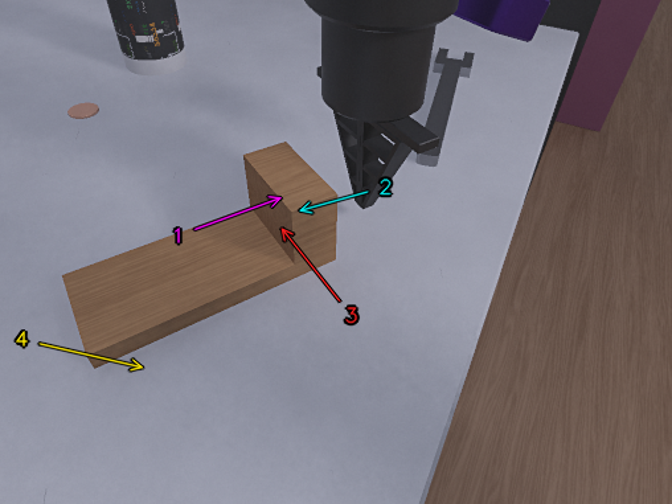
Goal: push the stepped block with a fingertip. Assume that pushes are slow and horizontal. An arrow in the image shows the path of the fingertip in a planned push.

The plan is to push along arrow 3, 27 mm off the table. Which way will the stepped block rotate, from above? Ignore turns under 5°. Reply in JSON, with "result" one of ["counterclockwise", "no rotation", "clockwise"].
{"result": "counterclockwise"}
